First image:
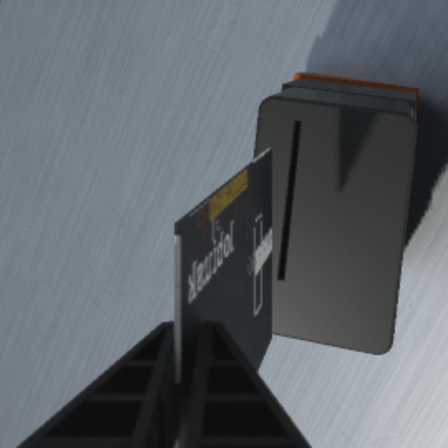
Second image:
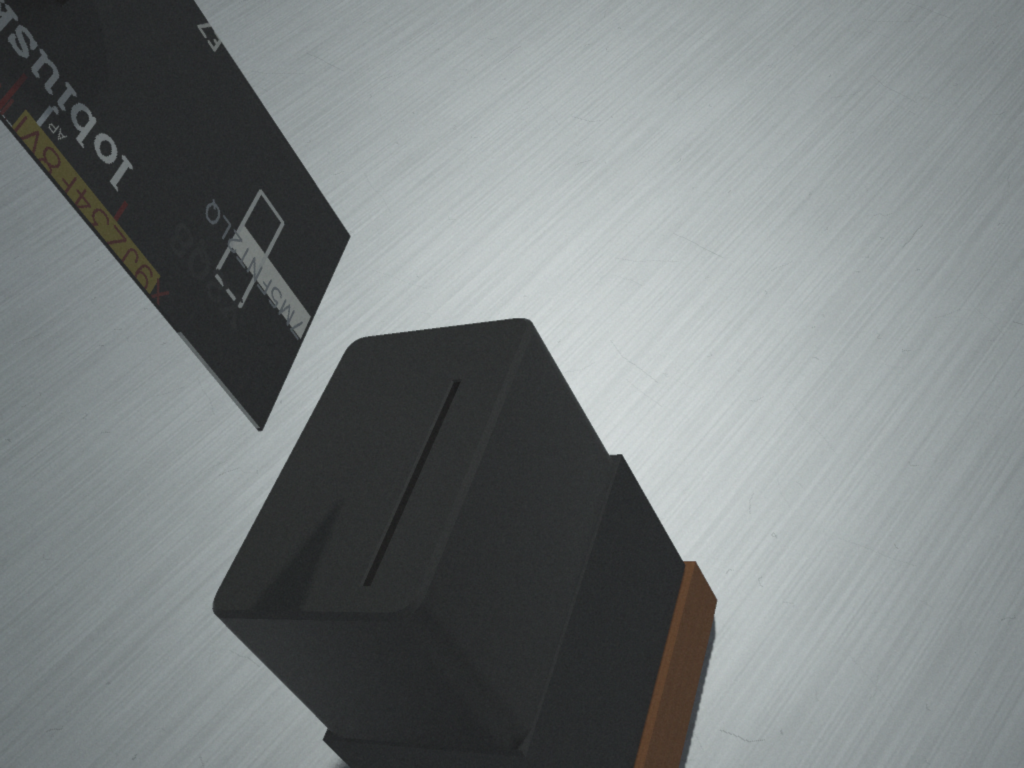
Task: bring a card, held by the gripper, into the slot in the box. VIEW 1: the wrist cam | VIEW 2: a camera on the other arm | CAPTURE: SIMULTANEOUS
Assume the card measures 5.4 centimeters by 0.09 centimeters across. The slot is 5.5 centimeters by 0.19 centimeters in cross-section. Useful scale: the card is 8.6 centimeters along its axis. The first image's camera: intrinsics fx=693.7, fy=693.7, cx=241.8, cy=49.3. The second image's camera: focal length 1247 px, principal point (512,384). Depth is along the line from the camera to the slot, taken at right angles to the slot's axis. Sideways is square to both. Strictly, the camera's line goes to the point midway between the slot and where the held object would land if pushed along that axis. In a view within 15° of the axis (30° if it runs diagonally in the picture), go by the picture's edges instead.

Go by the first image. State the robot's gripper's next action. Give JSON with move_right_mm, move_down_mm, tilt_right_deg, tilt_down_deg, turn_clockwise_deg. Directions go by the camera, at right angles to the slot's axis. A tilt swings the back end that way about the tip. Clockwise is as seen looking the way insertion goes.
{"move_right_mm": -1.2, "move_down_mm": -2.5, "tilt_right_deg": 0, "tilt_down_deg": 0, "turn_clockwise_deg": 6}
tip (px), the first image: (271,242)
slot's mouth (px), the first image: (289,200)
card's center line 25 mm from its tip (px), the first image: (253,270)
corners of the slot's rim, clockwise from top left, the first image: (295,122), (300,123), (283,278), (278,277)
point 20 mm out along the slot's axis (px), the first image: (279,214)
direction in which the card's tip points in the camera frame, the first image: [0.22, -0.01, 0.98]
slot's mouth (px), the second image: (413,476)
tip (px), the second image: (308,327)
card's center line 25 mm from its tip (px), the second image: (236,228)
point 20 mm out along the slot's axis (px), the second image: (367,412)
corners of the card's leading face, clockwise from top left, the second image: (345,242), (349,241), (265,425), (261,426)
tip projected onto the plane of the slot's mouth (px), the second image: (411,467)
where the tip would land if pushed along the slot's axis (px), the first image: (292,208)
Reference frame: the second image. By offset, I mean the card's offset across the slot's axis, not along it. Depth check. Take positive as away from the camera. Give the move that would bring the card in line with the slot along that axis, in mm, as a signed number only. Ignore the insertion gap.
-2.7
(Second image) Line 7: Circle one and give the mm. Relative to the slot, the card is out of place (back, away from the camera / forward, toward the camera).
Back, away from the camera, 2.7 mm
